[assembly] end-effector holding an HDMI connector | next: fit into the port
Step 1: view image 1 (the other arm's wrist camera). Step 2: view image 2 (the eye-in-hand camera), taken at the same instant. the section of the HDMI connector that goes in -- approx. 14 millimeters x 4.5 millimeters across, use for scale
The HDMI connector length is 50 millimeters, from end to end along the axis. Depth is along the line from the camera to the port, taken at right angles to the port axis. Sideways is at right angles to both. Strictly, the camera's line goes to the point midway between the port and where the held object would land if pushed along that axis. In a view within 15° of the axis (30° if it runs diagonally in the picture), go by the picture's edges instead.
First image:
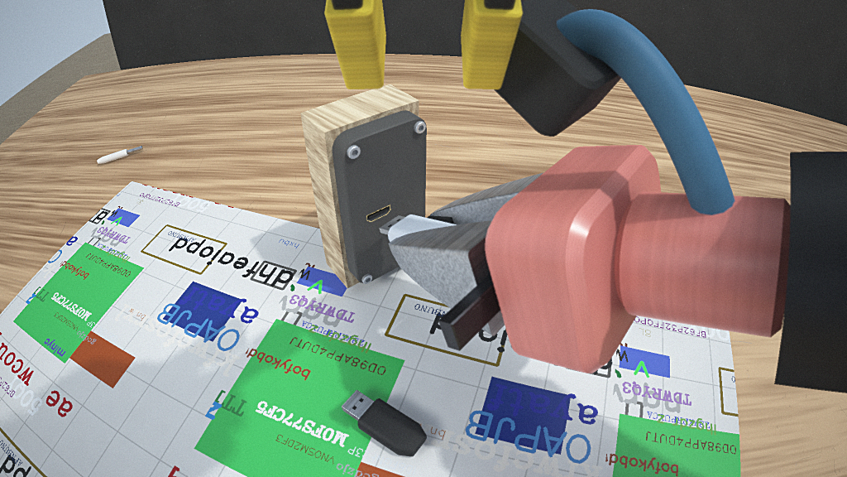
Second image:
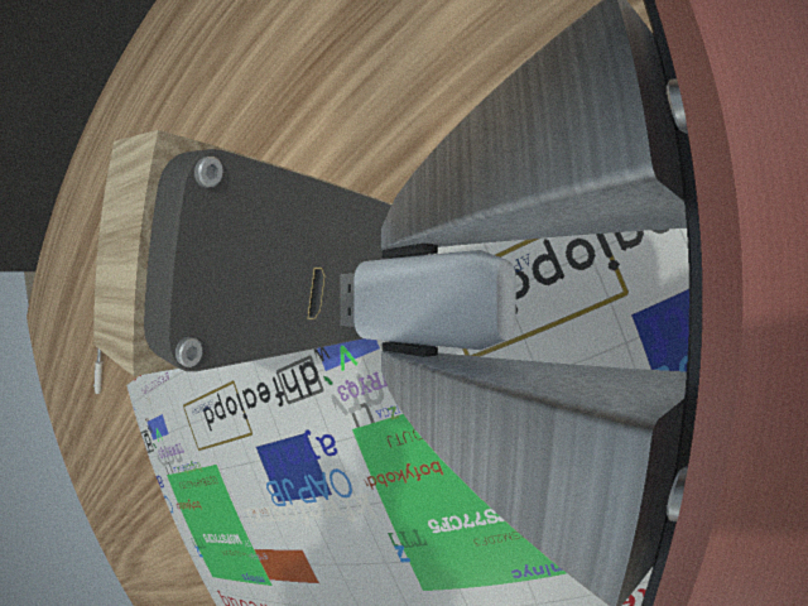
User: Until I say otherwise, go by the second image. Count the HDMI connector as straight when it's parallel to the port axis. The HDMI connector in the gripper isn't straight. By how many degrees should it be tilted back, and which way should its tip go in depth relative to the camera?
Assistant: 20.0°, tip toward the camera
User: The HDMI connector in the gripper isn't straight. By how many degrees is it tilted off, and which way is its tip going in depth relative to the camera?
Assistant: 20.0°, tip away from the camera
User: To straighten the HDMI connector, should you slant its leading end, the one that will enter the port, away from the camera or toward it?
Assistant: toward
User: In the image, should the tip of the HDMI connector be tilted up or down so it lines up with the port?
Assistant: up
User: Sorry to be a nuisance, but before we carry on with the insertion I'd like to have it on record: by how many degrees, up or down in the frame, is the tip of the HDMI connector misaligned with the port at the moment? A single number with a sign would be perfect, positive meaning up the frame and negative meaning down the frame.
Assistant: -7.9°
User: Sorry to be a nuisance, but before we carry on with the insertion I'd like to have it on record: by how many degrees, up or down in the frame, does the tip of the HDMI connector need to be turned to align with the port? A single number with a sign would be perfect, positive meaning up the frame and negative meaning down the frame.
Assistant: +7.9°
